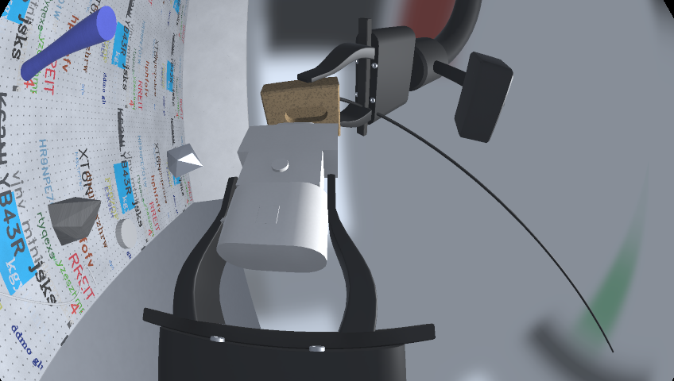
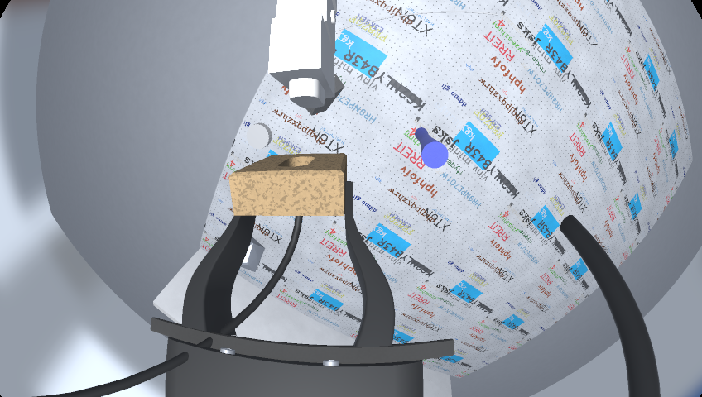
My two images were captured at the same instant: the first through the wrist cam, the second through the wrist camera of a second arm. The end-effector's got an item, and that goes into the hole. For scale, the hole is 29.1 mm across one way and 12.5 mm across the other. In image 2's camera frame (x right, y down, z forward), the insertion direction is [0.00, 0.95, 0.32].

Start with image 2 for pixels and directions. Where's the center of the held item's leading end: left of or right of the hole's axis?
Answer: right
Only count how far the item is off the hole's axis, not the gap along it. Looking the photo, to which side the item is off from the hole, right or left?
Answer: Right
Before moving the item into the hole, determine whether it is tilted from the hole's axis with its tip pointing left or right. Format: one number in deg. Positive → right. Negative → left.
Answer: -1
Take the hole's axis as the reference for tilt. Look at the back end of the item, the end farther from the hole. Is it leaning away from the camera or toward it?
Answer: Away
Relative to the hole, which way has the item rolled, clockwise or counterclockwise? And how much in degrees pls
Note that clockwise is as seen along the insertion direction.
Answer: clockwise, 2°
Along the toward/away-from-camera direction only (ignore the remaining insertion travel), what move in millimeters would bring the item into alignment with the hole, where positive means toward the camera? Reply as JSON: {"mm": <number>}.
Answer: {"mm": 5}
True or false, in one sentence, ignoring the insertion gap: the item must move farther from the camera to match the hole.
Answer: False, it must not move farther from the camera.
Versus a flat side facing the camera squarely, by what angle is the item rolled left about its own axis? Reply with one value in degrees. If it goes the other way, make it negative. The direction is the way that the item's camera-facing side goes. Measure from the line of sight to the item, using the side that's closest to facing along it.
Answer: 12
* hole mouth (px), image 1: (306, 114)
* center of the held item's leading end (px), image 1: (295, 130)
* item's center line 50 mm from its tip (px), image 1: (281, 195)
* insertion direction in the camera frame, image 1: [-0.09, -0.76, 0.64]
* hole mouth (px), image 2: (297, 161)
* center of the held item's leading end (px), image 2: (308, 102)
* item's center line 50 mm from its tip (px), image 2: (310, 6)
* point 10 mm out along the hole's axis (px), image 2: (296, 137)
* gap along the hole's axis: 25 mm
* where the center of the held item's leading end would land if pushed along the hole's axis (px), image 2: (309, 159)
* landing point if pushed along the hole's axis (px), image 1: (297, 110)
